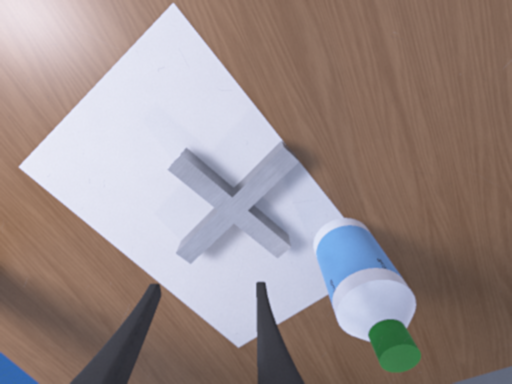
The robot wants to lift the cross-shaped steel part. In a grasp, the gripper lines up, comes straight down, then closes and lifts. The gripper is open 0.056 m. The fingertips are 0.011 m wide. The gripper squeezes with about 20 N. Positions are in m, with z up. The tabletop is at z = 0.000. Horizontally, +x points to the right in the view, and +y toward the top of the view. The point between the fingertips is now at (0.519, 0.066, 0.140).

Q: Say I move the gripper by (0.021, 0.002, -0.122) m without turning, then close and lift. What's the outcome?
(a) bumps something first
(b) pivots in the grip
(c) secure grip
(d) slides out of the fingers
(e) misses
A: a
